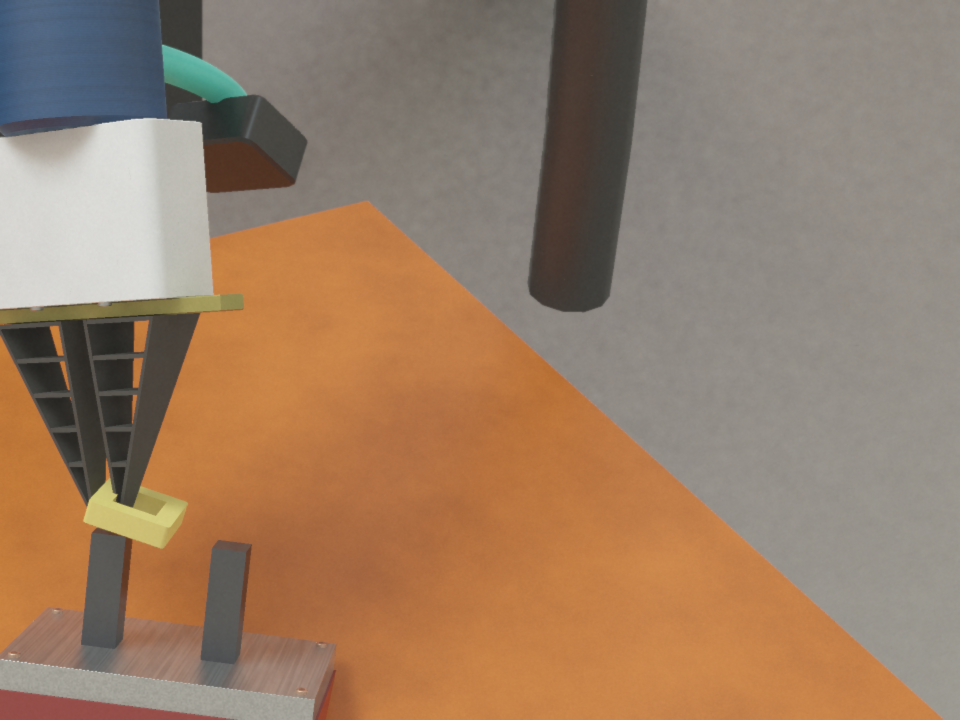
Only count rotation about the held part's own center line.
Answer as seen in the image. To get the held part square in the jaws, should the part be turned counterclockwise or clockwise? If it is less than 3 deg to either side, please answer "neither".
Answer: Clockwise
